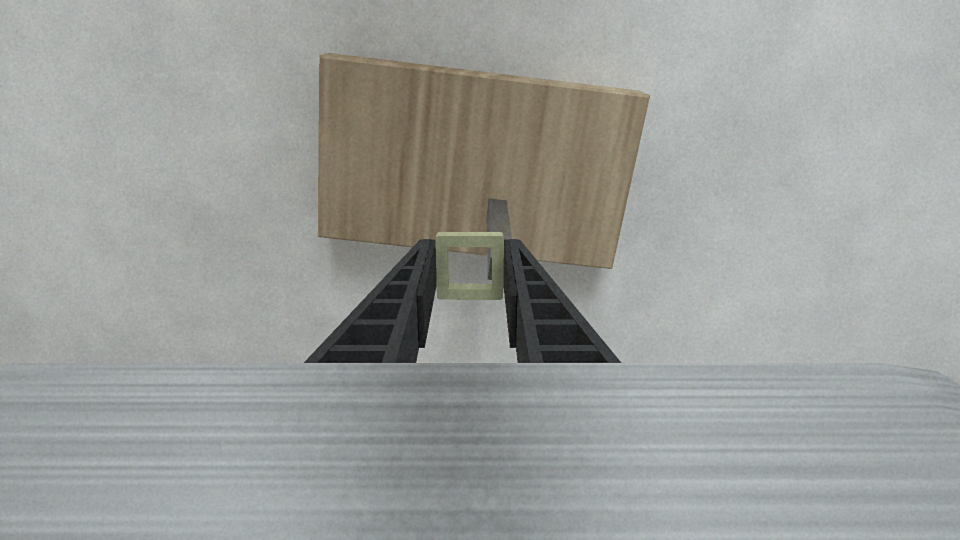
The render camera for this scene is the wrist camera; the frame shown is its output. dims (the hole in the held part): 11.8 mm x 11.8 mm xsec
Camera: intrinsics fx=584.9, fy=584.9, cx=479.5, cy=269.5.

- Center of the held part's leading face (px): (470, 263)
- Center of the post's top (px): (501, 269)
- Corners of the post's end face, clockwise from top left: (490, 257), (514, 260), (511, 282), (487, 279)
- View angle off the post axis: 23°
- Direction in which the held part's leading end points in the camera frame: [0.01, -0.33, 0.94]
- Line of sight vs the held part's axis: 19°
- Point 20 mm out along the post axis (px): (503, 301)
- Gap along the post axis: 2.4 mm
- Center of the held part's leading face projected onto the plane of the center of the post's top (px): (470, 260)
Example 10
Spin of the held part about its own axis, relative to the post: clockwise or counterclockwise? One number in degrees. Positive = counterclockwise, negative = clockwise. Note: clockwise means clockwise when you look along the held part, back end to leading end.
7
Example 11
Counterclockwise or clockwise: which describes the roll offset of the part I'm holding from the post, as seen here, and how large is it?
Counterclockwise, 7°.
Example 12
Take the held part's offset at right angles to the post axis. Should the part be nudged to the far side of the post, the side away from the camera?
Yes
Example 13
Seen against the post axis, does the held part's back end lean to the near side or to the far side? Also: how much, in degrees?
3° to the near side
